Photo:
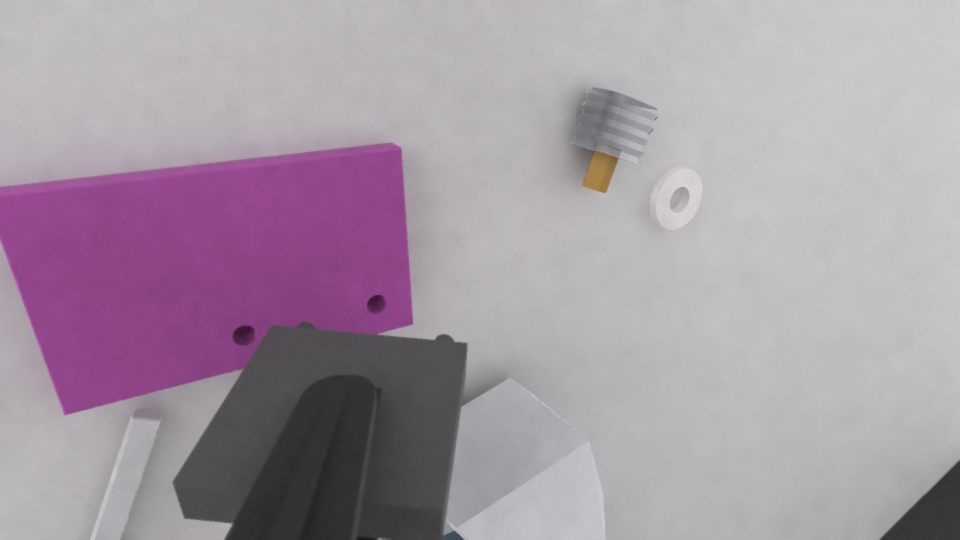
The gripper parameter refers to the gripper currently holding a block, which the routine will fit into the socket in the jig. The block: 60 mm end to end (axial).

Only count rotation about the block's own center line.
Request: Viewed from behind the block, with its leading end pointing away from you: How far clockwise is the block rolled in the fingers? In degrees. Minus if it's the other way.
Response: 4.6
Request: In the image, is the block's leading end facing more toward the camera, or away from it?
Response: away
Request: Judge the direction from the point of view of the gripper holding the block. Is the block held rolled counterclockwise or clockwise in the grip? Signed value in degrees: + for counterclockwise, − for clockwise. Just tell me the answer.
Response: -4.6
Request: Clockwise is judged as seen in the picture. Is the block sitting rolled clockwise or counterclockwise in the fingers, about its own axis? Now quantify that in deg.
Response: clockwise, 4.6°
